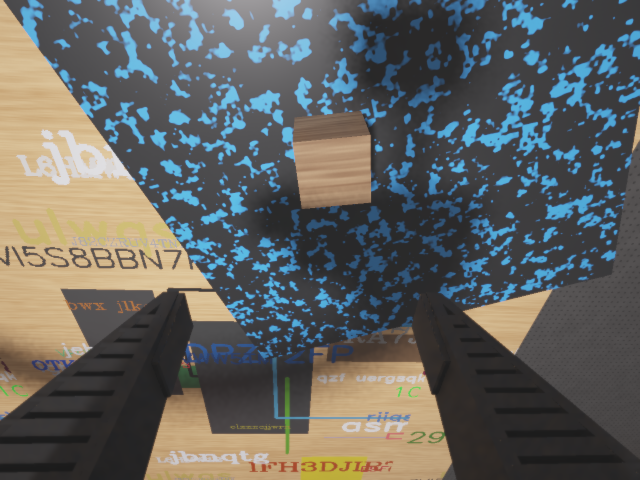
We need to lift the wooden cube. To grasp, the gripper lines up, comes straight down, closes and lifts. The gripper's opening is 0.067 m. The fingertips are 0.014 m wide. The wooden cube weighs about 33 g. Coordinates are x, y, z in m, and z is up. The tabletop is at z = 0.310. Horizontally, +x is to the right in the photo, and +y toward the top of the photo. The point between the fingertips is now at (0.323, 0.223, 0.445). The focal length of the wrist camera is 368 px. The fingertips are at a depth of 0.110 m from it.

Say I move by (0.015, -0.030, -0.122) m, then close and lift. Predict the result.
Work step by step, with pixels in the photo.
Open fingertips: (276, 195) and (385, 196)
Their height above the table: 0.013 m
Way in: clear.
The fingers overlap it by 0.025 m from their tips.
They meet a corner or a slope.
That's too steep for friction to hold.
Answer: It slips out as the fingers close.

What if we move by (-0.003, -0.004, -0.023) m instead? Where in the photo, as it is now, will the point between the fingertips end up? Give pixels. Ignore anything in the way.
(297, 268)

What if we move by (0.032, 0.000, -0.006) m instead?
(405, 293)

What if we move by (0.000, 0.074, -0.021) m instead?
(296, 9)

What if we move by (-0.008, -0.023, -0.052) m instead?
(288, 259)

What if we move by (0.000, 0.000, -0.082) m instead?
(305, 182)

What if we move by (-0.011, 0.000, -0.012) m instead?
(271, 283)

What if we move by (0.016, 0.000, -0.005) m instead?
(356, 296)

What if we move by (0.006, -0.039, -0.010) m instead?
(321, 360)
